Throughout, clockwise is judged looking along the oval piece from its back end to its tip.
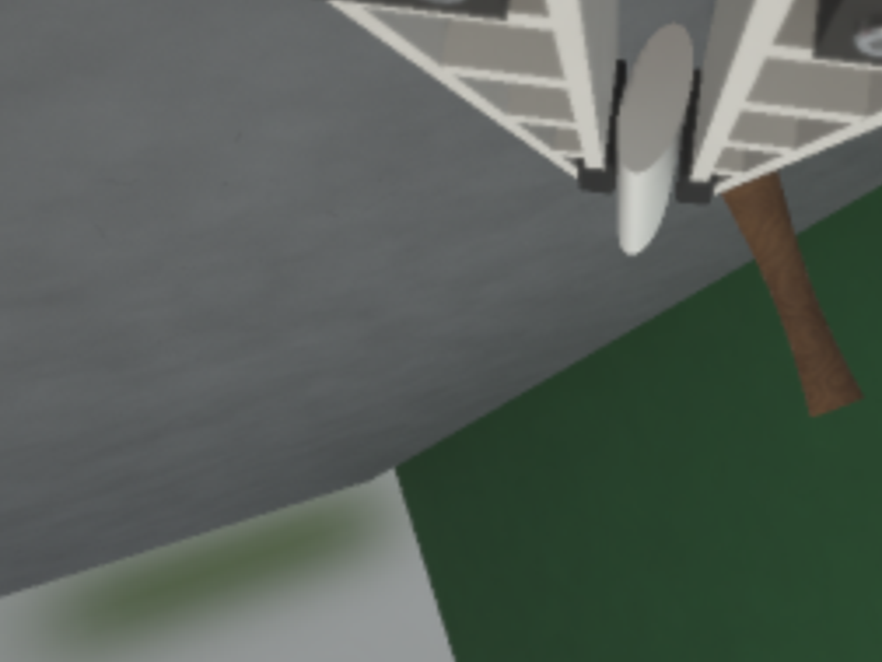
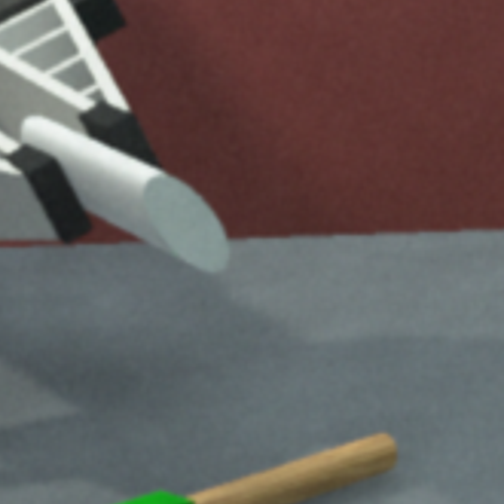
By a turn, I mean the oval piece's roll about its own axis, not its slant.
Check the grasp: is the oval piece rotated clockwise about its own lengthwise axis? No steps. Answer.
Yes
